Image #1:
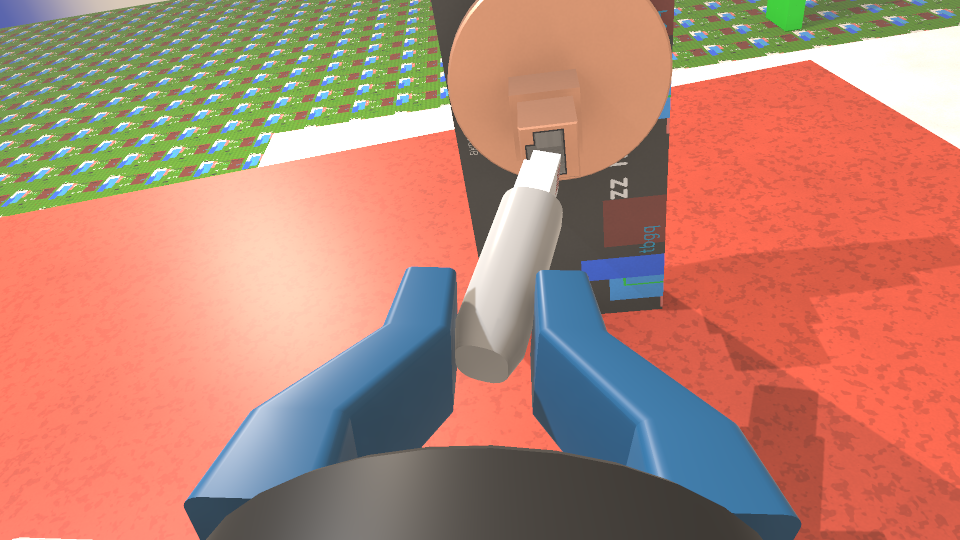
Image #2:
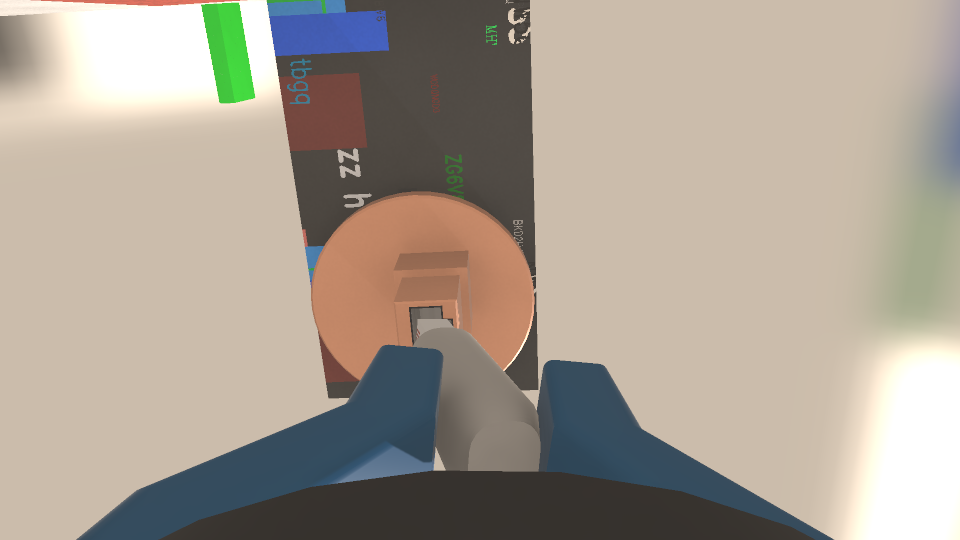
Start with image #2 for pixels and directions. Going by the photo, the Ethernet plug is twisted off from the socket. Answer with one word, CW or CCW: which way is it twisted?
CW
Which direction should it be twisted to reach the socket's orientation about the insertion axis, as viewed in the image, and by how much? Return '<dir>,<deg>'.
counterclockwise,9
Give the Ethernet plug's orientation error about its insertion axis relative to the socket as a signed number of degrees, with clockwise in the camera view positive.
9°
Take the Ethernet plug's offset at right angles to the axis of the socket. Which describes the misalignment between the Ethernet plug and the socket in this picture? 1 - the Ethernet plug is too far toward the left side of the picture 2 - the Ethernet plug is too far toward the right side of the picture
2
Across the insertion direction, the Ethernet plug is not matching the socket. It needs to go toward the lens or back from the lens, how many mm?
Back from the lens, 0.7 mm.
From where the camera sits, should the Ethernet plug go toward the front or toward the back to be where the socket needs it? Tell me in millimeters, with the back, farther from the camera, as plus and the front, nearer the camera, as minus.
+0.7 mm
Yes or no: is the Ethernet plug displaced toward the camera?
Yes
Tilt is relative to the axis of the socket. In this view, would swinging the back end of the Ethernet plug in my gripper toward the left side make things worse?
No
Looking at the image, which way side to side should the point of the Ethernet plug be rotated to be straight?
Right
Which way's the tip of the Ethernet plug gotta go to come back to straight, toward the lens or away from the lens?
Toward
